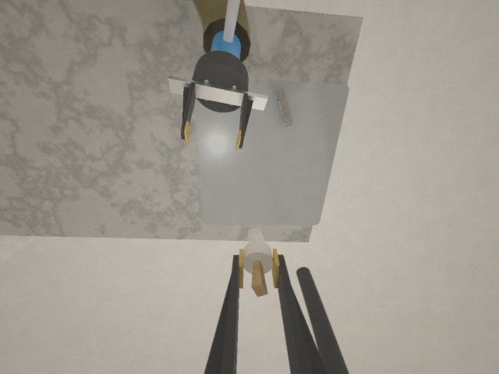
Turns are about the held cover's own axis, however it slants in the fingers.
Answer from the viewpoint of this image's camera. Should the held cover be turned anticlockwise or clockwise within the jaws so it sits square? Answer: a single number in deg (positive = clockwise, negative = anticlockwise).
23

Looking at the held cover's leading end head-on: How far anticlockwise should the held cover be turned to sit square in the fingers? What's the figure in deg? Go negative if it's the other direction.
23
